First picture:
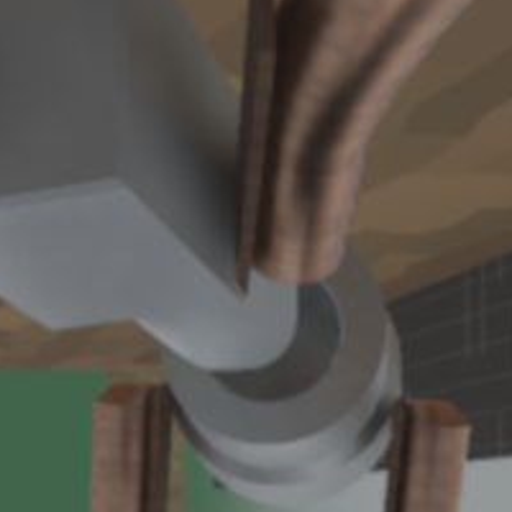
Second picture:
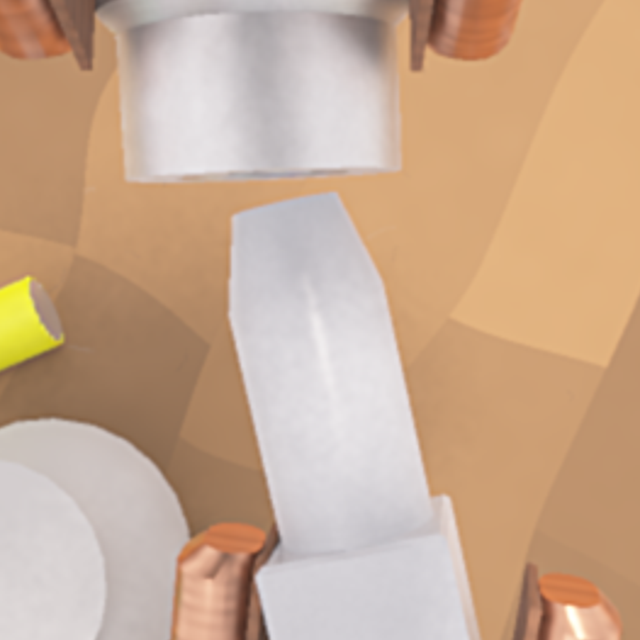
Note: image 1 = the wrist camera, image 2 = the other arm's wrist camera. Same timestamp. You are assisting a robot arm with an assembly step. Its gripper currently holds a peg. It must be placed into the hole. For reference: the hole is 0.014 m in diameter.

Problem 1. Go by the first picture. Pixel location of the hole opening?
(271, 331)

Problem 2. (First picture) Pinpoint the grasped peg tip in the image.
(252, 323)

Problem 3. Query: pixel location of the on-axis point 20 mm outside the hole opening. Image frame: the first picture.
(249, 256)

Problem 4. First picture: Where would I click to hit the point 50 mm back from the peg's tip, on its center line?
(20, 95)

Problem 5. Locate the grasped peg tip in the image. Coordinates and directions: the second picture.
(284, 204)

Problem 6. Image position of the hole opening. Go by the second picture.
(264, 175)

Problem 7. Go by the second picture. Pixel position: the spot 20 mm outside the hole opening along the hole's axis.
(275, 407)

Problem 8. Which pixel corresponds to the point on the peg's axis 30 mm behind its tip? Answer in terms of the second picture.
(360, 542)

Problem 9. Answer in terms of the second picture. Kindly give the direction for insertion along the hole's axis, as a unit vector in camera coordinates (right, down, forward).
[-0.04, -0.99, -0.15]

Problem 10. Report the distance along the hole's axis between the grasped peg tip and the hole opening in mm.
2.5 mm

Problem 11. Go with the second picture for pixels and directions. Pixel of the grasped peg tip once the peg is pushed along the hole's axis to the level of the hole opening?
(283, 174)

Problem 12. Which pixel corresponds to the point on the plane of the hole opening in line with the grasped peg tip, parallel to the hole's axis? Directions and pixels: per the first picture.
(255, 331)

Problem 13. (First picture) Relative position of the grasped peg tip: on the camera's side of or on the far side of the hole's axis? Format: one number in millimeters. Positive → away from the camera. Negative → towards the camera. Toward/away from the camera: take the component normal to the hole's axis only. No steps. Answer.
+0.5

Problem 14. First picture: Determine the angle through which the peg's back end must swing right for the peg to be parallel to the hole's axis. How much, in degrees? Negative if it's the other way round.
+11

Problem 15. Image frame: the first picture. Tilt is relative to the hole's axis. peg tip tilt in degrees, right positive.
11

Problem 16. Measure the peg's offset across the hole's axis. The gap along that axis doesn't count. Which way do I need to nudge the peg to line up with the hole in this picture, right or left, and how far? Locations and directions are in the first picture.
Right, 1.5 mm

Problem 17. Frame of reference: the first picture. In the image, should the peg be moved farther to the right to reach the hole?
Yes
